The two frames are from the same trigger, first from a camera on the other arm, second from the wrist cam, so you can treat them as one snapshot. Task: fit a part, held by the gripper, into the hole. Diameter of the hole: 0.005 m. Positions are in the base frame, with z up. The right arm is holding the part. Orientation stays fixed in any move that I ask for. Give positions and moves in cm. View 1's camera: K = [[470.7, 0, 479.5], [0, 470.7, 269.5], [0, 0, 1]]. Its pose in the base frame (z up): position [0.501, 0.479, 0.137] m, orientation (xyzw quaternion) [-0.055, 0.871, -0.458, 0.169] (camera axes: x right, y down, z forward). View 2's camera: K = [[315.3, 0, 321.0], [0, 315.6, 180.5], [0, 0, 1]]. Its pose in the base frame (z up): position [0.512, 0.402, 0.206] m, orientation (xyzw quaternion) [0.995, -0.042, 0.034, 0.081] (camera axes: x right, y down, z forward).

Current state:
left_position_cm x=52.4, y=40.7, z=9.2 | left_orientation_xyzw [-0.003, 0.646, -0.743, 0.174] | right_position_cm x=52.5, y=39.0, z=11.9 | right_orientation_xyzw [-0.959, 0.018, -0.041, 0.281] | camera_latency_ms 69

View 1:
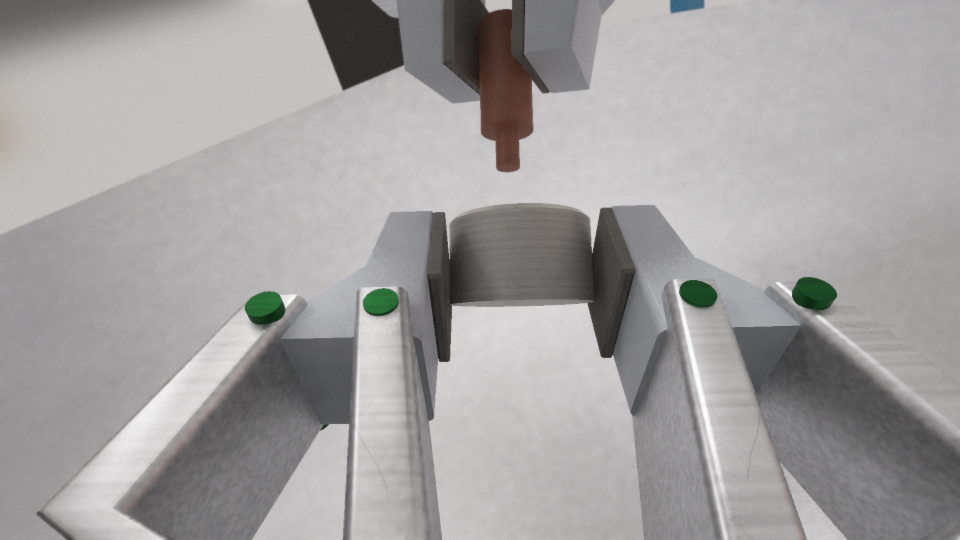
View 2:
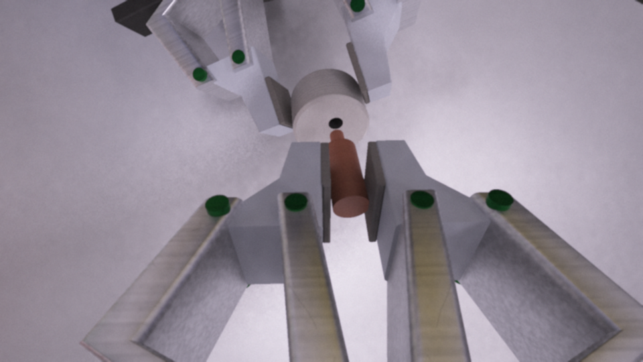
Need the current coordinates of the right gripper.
x=52.5, y=39.0, z=11.9
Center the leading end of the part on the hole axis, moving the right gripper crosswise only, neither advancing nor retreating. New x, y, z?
x=52.6, y=38.8, z=11.7
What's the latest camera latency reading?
69 ms
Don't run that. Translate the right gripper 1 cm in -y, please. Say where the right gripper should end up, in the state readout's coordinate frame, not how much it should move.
x=52.5, y=38.0, z=11.9
